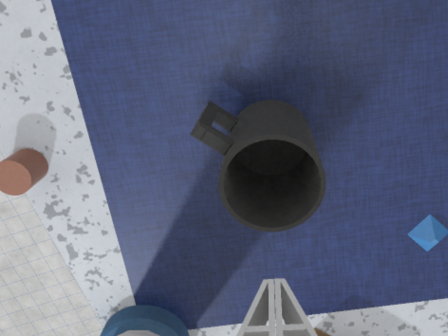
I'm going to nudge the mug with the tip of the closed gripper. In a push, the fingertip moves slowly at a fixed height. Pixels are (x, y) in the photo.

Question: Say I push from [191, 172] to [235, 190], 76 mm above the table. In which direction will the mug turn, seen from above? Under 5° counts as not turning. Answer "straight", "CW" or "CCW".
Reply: CCW

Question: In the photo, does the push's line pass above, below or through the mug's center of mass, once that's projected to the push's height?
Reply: Below it

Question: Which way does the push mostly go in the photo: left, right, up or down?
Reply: right
